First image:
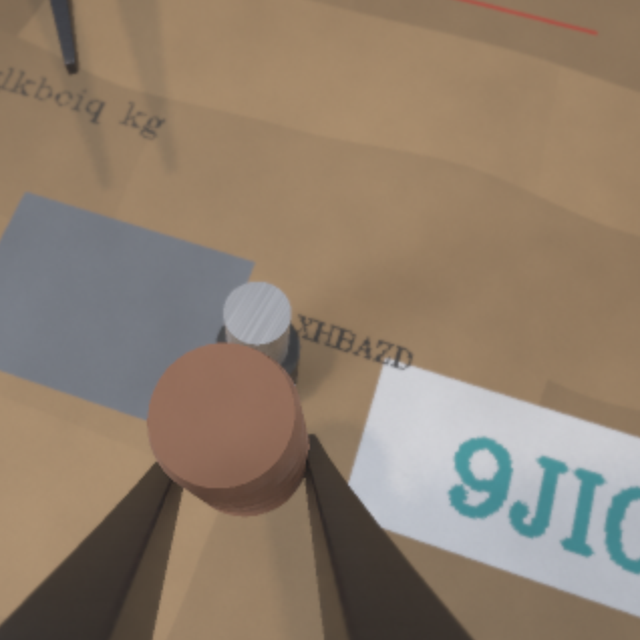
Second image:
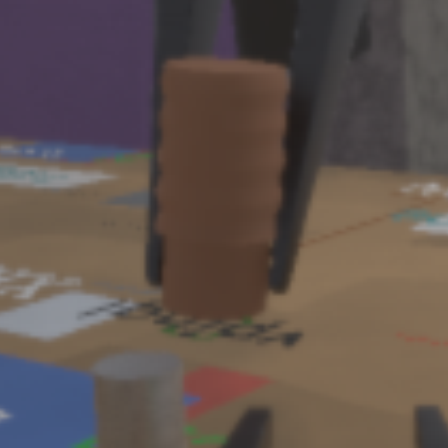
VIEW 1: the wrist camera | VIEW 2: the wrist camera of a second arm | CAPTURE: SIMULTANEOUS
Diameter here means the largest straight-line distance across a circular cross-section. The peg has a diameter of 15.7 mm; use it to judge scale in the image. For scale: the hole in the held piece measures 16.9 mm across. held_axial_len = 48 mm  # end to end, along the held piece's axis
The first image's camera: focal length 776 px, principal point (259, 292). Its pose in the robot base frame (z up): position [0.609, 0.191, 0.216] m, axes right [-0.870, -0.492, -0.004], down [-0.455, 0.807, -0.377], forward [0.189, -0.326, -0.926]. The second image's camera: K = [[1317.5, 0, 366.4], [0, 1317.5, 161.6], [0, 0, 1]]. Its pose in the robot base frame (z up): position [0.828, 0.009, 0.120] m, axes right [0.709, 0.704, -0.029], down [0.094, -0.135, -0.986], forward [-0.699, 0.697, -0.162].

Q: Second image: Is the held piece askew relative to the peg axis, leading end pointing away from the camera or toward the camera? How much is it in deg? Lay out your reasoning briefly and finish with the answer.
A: If it were straight, the held piece would be seen about 75° from end-on
It's seen about 73° from end-on
Its tail end leans 75 - 73 = 2° toward the camera, so its leading end points away from the camera
Answer: 2° away
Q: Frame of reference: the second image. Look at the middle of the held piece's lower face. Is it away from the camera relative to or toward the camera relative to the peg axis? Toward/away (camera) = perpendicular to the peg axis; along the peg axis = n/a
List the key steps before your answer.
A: The second image: leading end at (214, 305), peg at (137, 364)
The first image: leading end at (254, 463), peg at (257, 312)
Let g be the gap along the axis, d the offset away from the second image's camera, and s the offset to the right in the second image
s ≈ 14.9 mm
In the second image it looks 10.4 mm out along the axis: 0.95 g + 0.3 d - 0.01 s = 10.4
In the first image it looks -32.2 mm out along the axis: 0.35 g - 0.86 d - 0.37 s = -32.2
Solving: g = 1.2 mm, d = 31.5 mm
Answer: Away
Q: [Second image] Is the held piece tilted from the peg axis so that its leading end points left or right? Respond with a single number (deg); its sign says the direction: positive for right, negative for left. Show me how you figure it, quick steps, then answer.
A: Leading end at (214, 305)
30 mm back along its center line: (221, 158)
If it were straight, that would be at (207, 157)
The difference has a component of 14.0 px right
At about 5.11 px/mm, that's 14.0 / 5.11 = 2.7 mm
Its tail end leans asin(2.7 / 30) = 5° that way, so its leading end points left
Answer: -5
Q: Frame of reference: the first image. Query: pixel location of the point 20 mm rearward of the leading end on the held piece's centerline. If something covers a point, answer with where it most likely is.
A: (242, 446)
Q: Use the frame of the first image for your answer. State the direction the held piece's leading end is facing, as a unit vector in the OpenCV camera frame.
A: [0.10, 0.37, 0.92]
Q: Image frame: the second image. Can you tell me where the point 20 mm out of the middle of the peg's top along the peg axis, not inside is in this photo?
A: (130, 253)
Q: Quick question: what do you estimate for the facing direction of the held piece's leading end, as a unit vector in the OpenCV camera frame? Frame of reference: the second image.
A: [-0.07, 0.98, 0.18]
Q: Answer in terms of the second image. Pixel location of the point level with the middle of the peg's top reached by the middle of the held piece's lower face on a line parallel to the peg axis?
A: (214, 310)
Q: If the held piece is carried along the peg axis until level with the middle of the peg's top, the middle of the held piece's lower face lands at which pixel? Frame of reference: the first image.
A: (254, 464)
